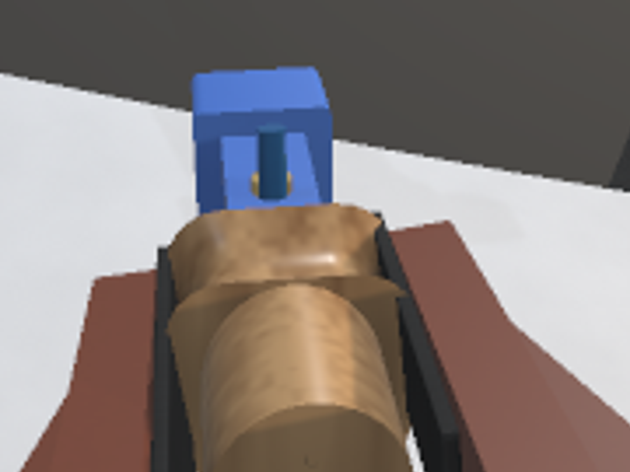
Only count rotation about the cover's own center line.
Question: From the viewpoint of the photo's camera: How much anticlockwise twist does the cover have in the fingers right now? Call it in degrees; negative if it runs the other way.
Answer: -7
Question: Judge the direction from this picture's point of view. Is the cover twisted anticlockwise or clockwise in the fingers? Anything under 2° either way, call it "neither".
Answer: Clockwise
